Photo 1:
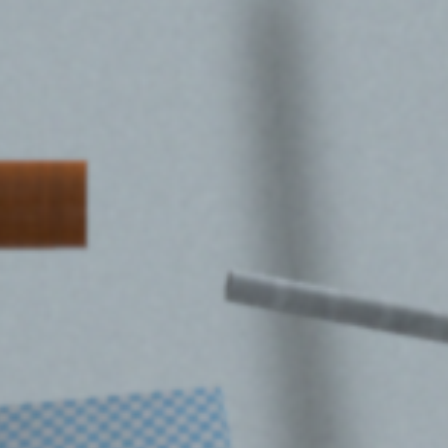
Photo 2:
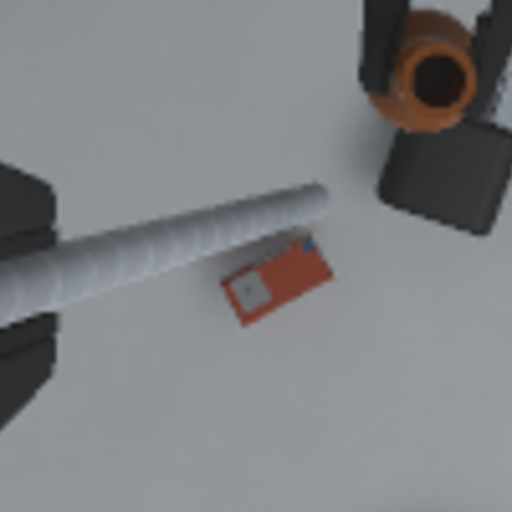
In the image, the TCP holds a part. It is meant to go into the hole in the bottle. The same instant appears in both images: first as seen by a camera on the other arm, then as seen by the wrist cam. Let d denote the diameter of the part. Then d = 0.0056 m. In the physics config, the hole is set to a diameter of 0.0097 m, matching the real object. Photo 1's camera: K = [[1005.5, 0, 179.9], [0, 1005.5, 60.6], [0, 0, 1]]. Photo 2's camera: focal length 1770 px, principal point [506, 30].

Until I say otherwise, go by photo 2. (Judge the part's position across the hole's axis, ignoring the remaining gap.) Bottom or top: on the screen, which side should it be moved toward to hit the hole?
top

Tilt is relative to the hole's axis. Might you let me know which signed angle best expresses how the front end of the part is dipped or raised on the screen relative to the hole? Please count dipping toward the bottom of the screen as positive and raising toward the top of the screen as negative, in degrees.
+3.4°

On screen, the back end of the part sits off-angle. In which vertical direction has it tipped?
Up

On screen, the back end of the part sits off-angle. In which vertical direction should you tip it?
Down

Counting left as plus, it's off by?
22 mm

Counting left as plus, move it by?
-22 mm

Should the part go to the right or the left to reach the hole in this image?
The right

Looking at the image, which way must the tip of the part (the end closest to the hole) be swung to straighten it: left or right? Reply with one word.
left

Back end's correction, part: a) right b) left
a
